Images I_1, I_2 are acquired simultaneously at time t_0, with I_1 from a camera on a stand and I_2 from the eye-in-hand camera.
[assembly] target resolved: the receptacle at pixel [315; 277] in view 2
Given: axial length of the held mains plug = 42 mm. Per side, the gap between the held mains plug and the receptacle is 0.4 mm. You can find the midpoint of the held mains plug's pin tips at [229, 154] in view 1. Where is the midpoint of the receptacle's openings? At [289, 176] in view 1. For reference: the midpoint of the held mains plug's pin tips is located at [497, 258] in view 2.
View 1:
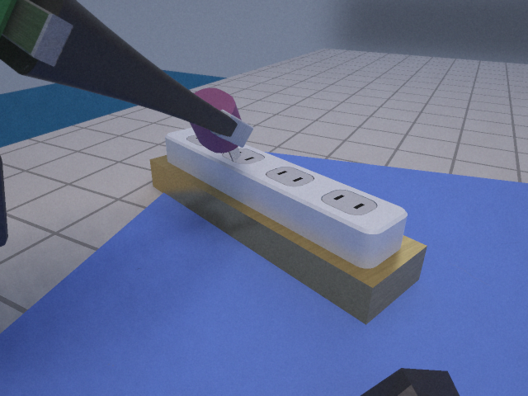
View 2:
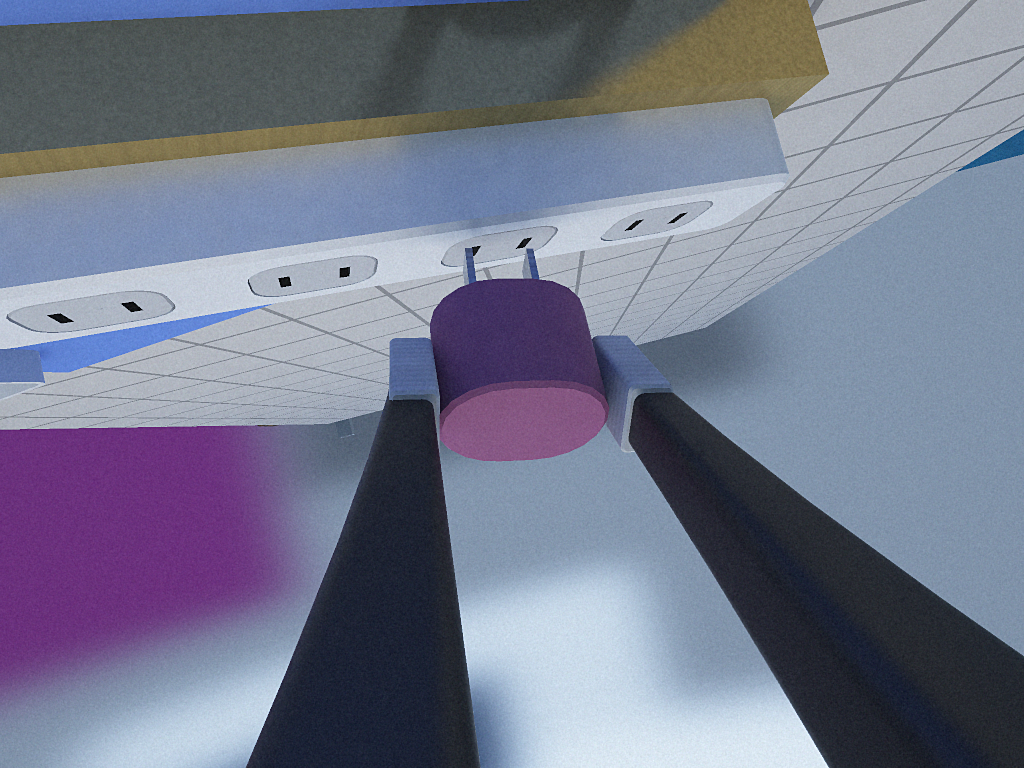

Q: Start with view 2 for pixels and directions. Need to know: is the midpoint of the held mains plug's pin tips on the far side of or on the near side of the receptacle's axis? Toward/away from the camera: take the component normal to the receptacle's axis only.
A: Near side
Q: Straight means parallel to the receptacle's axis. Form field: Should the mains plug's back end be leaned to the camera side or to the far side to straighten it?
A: The back end should be leaned 32° to the far side.
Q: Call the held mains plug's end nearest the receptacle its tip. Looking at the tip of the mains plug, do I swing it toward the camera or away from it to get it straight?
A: Toward
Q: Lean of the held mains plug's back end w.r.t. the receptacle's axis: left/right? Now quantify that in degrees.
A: Left, 8°
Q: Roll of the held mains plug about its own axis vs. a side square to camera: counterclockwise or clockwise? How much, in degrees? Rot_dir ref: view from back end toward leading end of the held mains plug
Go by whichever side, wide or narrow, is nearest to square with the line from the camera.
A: Clockwise, 13°
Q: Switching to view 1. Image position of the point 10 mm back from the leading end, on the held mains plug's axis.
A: [225, 143]
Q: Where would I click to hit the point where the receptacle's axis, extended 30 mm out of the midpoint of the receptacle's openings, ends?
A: [292, 126]
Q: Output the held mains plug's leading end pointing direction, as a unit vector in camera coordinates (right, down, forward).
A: [0.19, 0.52, 0.83]
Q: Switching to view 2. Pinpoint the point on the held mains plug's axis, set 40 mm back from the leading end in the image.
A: [522, 416]
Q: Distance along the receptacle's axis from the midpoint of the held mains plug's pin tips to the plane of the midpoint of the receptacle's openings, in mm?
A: 7.1 mm
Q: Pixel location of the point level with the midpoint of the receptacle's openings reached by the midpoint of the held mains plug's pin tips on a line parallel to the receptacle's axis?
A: [489, 226]
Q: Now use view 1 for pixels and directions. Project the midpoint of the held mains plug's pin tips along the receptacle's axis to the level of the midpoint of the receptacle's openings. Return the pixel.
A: [229, 164]
